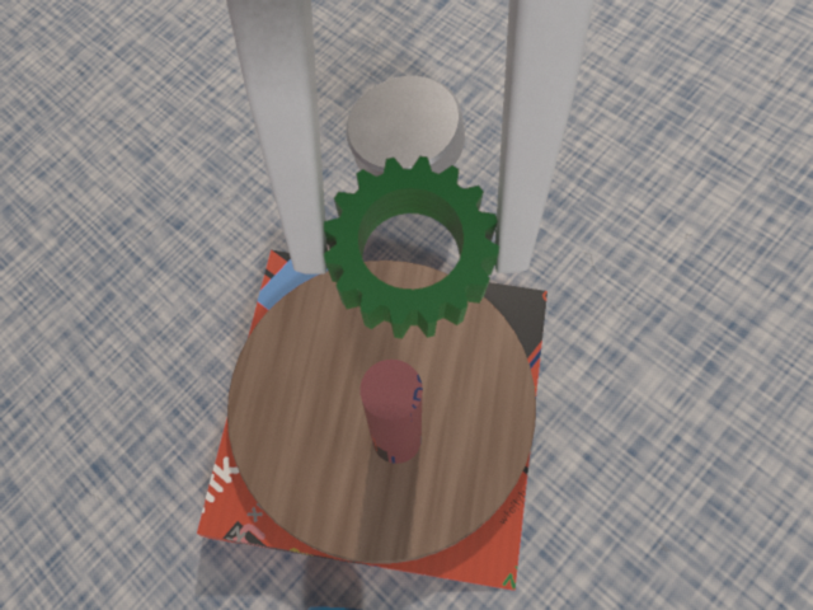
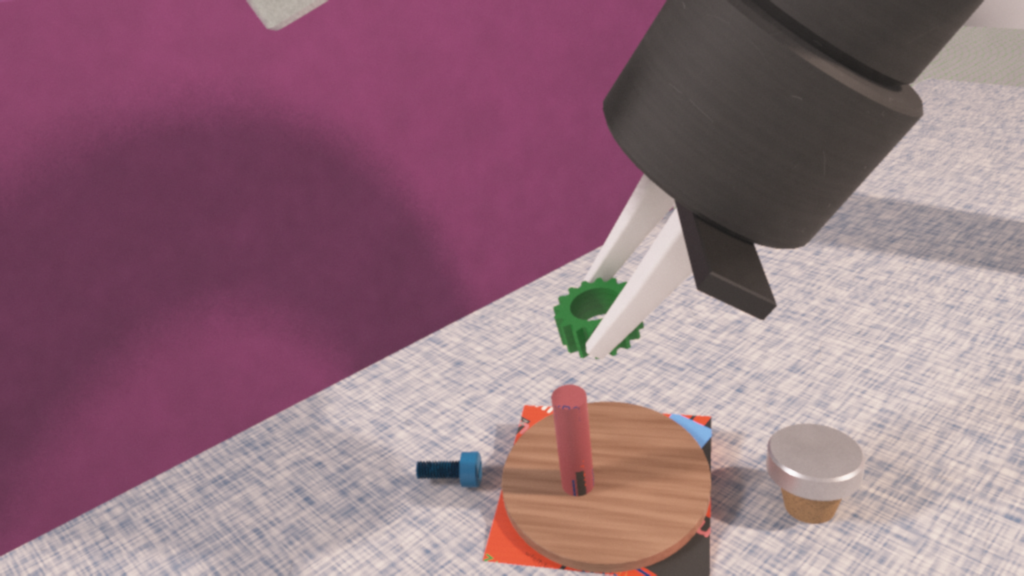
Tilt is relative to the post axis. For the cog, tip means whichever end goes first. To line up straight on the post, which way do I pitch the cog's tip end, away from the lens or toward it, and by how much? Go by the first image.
Toward the lens, 8.6°
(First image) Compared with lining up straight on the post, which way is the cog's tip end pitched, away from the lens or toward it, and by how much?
Away from the lens, 8.6°
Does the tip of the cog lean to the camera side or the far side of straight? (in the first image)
It leans to the far side, by 8.6°.
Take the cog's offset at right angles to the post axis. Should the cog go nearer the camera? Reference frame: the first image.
Yes
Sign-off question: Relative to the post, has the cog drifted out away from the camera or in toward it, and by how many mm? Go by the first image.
Out away from the camera, 13 mm
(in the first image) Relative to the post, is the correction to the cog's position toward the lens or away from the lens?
Toward the lens
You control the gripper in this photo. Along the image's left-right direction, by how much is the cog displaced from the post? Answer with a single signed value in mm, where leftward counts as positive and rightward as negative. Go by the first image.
-5 mm
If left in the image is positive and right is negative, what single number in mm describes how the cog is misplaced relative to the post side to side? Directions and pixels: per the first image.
-5 mm
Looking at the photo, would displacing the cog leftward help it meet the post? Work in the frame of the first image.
Yes
